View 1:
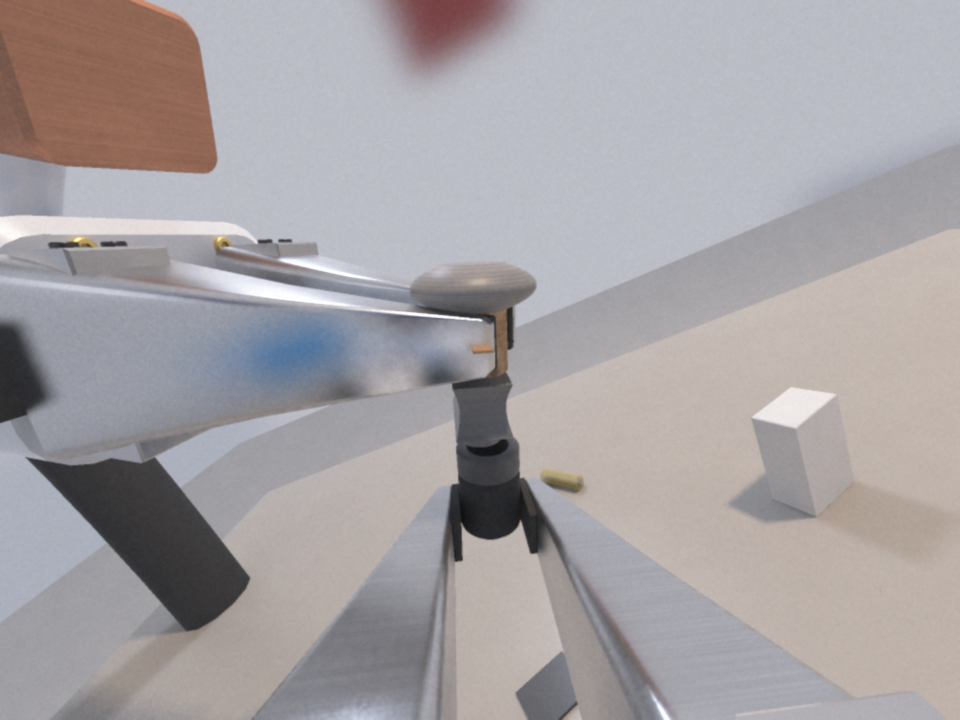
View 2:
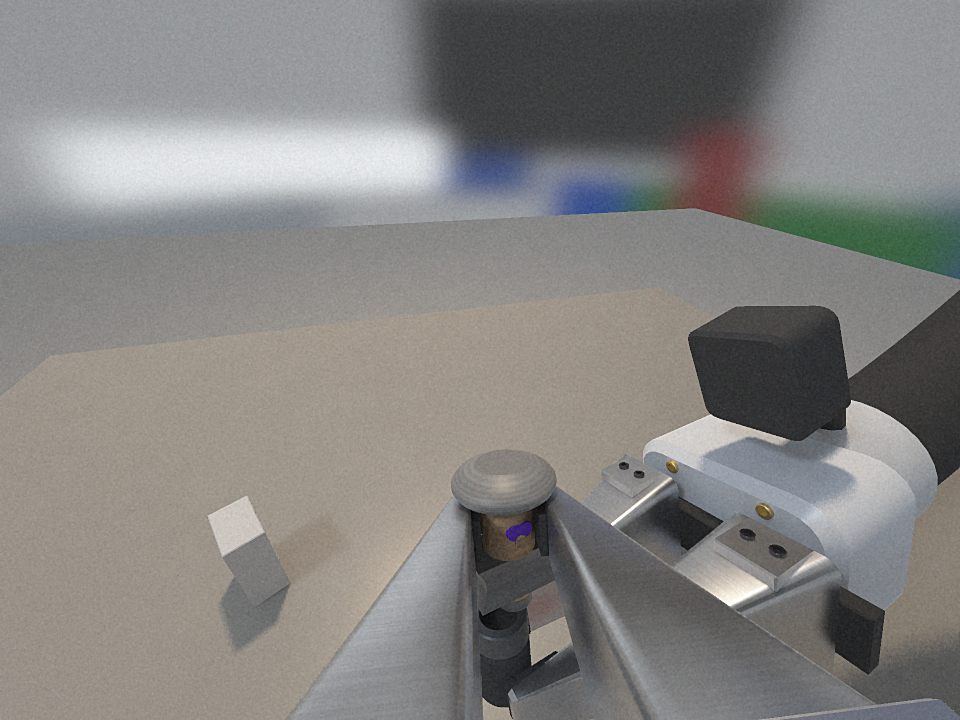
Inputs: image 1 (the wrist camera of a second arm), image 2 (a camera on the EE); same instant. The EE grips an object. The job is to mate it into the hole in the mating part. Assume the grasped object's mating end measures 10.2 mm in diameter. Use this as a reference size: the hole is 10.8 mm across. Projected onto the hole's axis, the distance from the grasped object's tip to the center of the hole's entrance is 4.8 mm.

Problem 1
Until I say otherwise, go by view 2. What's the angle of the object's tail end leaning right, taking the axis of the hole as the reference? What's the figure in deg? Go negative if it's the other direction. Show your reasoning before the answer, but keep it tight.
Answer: Leading end at [513, 596]
30 mm back along its center line: [504, 497]
If it were straight, that would be at [505, 497]
The difference has a component of 0.8 px left
At about 3.92 px/mm, that's 0.8 / 3.92 = 0.2 mm
Its tail end leans asin(0.2 / 30) = 0° that way
Final answer: 0

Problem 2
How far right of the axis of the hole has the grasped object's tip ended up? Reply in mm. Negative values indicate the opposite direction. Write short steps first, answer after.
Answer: Leading end at [513, 596], hole at [498, 612]
Gap along the axis ≈ 4.8 mm
Pushed straight in, it lands at [514, 611]
Its miss has a component of 16.4 px right
Scale that way ≈ 3.64 px/mm
Offset = 16.4 / 3.64 = 4.5 mm
Final answer: 4.5
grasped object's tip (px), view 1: [480, 436]
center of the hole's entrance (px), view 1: [487, 444]
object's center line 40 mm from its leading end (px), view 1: [472, 263]
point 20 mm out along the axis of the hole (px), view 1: [484, 370]
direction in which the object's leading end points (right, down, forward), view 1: [0.04, 0.95, 0.30]
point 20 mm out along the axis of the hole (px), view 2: [492, 549]
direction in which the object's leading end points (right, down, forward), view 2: [0.09, 0.97, 0.21]
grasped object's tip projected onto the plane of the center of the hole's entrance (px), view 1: [481, 454]

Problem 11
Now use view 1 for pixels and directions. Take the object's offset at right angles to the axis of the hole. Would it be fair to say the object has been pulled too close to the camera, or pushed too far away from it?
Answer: pulled

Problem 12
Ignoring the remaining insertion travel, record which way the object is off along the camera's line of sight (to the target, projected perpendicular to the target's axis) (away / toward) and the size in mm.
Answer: Toward, 4.2 mm
